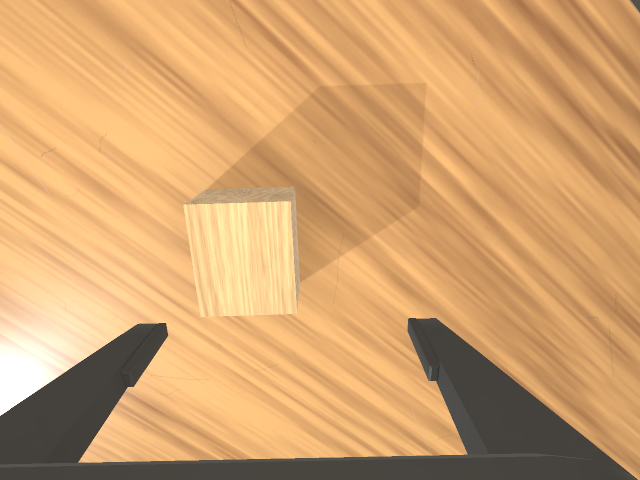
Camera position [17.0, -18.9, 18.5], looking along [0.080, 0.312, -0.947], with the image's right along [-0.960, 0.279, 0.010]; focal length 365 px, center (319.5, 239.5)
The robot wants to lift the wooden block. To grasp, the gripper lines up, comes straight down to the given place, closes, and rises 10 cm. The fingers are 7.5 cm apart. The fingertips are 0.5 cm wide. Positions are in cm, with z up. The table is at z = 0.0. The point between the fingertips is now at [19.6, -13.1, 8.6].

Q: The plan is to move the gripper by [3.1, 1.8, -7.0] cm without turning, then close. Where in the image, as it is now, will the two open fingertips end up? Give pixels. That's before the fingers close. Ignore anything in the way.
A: [178, 297] and [324, 294]

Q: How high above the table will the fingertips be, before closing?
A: 1.6 cm

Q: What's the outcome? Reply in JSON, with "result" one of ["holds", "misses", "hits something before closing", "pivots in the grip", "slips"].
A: {"result": "holds"}

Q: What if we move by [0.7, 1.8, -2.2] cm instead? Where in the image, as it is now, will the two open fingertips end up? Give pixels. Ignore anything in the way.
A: [190, 341] and [384, 337]

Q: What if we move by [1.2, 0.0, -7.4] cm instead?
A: [202, 254] and [350, 251]

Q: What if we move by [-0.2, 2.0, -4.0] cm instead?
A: [227, 315] and [400, 311]

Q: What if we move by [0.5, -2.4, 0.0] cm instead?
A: [119, 266] and [374, 261]

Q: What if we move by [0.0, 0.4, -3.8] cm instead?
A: [206, 285] and [387, 282]

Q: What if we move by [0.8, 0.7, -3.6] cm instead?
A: [189, 298] and [369, 295]

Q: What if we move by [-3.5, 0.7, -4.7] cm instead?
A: [290, 262] and [463, 259]
